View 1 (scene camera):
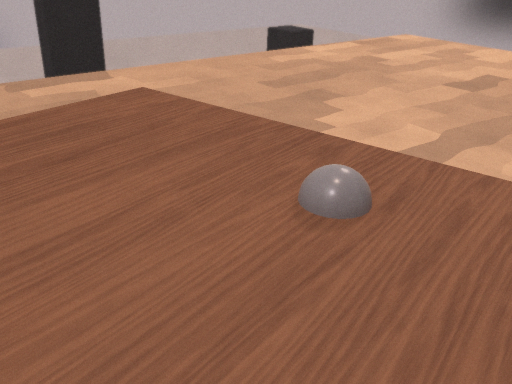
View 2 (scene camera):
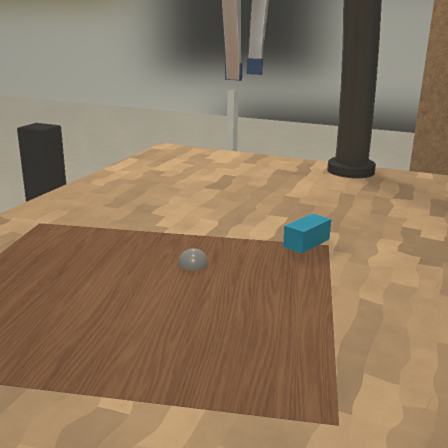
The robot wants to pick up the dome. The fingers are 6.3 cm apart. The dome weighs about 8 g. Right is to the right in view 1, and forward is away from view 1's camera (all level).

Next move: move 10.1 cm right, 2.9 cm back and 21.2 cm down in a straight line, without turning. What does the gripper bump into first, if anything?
The block
